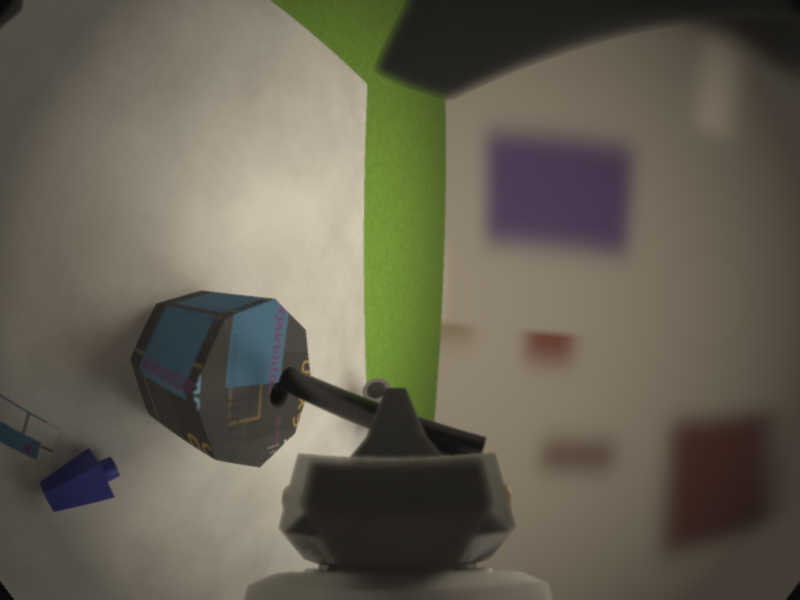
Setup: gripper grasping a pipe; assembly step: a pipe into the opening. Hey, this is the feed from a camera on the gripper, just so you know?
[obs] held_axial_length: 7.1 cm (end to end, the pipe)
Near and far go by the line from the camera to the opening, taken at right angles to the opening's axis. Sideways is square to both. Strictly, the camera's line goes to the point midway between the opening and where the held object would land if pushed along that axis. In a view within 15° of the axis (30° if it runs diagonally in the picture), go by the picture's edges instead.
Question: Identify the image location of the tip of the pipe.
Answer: [287, 378]

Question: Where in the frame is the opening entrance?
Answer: [279, 394]

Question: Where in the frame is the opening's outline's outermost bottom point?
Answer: [276, 406]

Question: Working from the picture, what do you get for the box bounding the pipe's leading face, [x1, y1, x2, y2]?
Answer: [278, 366, 295, 390]

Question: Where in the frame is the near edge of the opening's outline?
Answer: [272, 392]

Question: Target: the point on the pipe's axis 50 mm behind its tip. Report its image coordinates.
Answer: [416, 431]

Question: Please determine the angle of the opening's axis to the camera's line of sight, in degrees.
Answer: 54 degrees

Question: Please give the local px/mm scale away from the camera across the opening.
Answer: 1.5

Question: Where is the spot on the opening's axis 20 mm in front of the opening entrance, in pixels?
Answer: [322, 406]

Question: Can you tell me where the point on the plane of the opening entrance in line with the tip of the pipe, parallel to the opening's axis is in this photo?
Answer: [273, 374]

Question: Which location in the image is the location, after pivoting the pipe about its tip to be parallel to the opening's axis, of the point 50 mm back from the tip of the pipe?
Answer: [422, 407]

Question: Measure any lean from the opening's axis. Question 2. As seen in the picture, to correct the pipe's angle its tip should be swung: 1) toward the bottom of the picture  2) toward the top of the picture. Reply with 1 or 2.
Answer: 1

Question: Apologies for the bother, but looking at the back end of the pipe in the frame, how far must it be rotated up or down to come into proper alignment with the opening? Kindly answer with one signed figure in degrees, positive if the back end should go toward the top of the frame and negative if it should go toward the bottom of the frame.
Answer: +9°

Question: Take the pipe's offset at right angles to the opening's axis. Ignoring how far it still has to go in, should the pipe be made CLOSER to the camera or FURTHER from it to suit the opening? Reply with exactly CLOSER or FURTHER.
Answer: FURTHER

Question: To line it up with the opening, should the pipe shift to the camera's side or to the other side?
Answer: the other side
